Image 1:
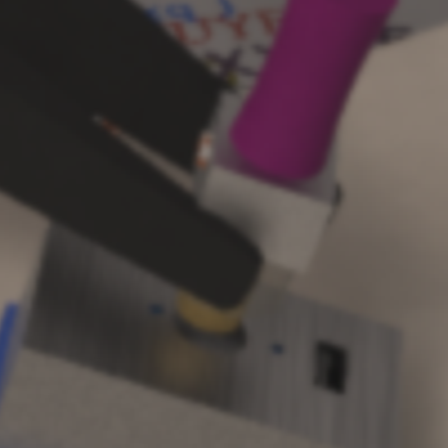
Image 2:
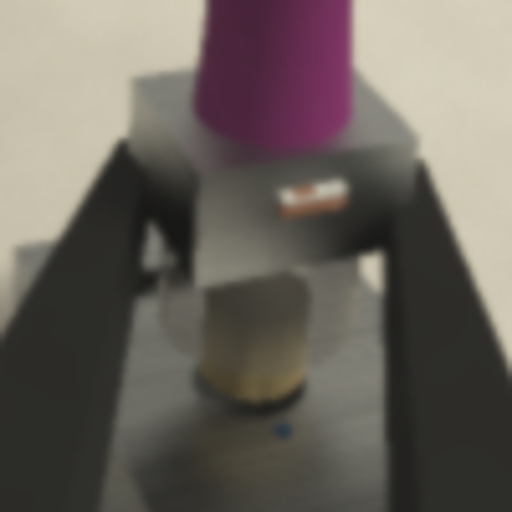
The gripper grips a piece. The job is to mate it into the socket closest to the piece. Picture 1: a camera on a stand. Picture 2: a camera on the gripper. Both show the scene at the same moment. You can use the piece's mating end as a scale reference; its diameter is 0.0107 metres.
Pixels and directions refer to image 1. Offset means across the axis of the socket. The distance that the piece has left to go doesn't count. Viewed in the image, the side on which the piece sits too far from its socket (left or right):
Left

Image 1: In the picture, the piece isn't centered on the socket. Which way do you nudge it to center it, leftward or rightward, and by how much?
Rightward, 1.4 mm
